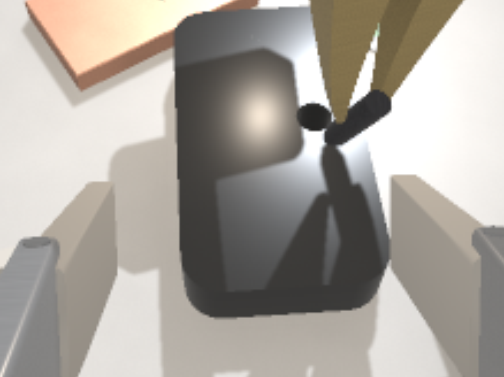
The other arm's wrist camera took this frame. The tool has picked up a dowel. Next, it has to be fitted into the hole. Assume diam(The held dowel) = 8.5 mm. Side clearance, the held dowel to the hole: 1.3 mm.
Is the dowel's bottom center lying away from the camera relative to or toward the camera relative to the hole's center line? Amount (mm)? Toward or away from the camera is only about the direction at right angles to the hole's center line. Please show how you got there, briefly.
Bottom at (330, 138), hole at (314, 116)
Gap along the axis ≈ 2.7 mm
Pushed straight in, it lands at (329, 142)
Its miss has a component of 22.9 px toward the camera
Scale that way ≈ 2.38 px/mm
Offset = 22.9 / 2.38 = 9.6 mm
So: Toward, 9.6 mm
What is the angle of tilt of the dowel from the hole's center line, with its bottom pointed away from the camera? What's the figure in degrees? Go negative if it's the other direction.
11
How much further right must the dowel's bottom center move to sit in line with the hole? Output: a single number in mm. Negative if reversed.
-6.6
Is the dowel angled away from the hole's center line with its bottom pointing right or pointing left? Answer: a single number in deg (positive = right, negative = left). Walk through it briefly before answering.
Bottom at (330, 138)
30 mm back along its center line: (373, 107)
If it were straight, that would be at (341, 82)
The difference has a component of 35.6 px right
At about 3.4 px/mm, that's 35.6 / 3.4 = 10.5 mm
Its rear end leans asin(10.5 / 30) = 20° that way, so its bottom points left
So: -20
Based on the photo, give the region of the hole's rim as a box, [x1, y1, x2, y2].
[298, 104, 330, 129]
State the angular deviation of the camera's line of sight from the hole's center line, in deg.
36°
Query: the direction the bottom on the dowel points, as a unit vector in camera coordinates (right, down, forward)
[-0.28, 0.36, 0.89]
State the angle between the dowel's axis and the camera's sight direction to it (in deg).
31°
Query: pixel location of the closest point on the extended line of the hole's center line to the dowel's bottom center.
(314, 112)
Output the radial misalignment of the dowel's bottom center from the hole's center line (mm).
11.7 mm
